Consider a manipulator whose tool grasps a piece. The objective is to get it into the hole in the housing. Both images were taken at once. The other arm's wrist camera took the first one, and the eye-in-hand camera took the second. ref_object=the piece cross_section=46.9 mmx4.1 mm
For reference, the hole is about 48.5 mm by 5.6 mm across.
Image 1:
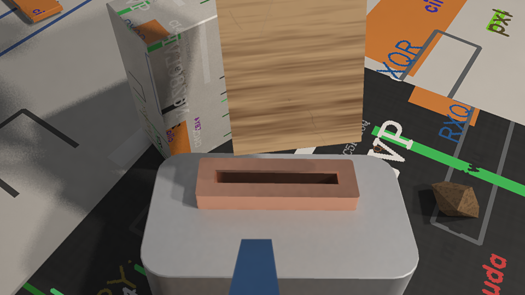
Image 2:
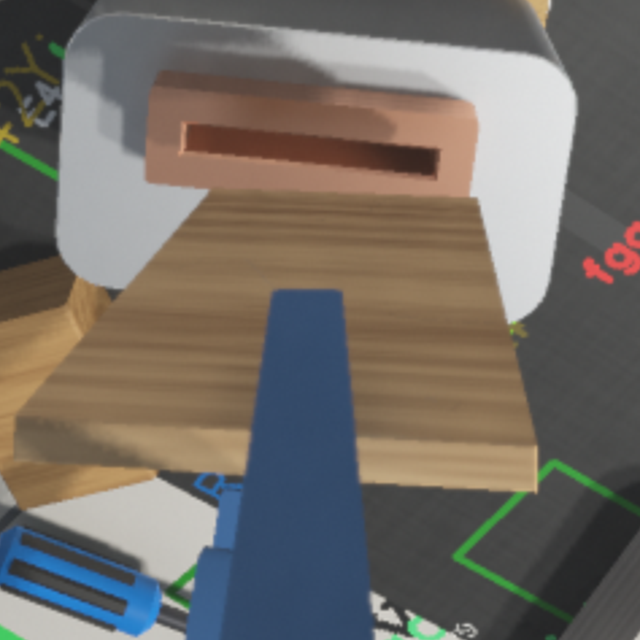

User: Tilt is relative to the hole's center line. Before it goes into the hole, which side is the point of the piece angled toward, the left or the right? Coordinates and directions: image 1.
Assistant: It's angled toward the right.
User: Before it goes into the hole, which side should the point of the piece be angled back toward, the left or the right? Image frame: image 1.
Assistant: It should be angled back toward the left.
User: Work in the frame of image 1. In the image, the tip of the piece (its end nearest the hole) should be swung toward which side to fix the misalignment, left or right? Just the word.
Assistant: left
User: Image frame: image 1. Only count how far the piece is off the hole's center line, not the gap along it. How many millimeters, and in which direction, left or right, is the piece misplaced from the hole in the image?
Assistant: 6.6 mm, right
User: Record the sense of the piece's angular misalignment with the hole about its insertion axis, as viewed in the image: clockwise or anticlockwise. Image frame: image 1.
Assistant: anticlockwise
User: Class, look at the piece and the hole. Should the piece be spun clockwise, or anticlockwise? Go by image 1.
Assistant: clockwise
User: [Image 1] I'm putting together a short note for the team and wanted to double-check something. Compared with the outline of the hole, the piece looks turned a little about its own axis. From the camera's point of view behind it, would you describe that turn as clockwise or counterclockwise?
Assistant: Counterclockwise
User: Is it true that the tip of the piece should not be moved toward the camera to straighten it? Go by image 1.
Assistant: Yes
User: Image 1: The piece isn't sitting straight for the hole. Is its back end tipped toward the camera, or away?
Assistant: Away
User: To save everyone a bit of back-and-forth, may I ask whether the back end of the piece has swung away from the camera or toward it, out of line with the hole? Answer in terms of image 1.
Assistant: Away
